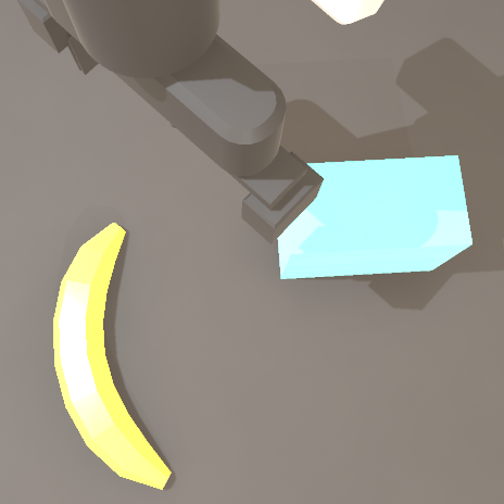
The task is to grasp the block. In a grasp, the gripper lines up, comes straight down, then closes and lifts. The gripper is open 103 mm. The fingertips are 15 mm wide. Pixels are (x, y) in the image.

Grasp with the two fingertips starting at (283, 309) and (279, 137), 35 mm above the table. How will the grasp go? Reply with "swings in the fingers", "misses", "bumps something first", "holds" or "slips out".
holds
